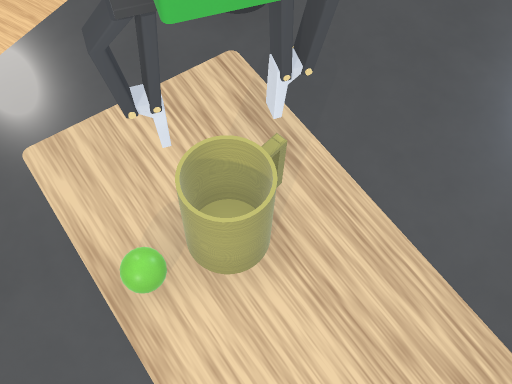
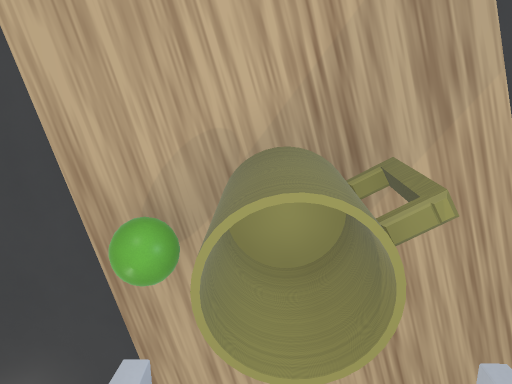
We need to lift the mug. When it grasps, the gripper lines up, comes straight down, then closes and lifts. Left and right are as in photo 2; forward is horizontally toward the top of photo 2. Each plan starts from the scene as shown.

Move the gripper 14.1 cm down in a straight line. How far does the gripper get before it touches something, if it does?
About 5.8 cm

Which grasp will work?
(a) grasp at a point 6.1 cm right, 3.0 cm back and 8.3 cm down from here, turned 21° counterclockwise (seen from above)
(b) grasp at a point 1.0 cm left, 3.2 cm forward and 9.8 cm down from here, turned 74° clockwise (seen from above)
(b)

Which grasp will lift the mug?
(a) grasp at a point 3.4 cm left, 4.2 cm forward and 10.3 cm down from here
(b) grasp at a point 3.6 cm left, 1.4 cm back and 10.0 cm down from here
(b)

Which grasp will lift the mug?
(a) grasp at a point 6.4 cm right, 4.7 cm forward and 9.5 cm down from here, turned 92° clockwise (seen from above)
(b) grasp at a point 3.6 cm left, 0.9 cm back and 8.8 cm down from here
(b)

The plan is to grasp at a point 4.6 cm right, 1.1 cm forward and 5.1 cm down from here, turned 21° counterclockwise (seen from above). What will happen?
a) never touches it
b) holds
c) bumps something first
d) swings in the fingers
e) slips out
a

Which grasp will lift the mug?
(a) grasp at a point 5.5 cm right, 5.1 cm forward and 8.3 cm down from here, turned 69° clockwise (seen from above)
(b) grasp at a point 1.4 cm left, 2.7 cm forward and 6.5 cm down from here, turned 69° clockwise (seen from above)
(b)

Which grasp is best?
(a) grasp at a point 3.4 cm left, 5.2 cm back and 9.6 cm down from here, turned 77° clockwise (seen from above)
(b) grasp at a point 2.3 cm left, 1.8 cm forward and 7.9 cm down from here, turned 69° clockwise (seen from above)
(b)

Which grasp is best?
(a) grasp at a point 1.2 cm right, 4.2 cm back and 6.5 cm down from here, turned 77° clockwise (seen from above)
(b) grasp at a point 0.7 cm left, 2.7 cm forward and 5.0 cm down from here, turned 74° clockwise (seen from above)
(a)

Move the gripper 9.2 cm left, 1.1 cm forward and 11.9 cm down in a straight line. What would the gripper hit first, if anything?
The mug

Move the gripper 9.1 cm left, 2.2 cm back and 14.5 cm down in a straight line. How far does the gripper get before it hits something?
About 12.9 cm
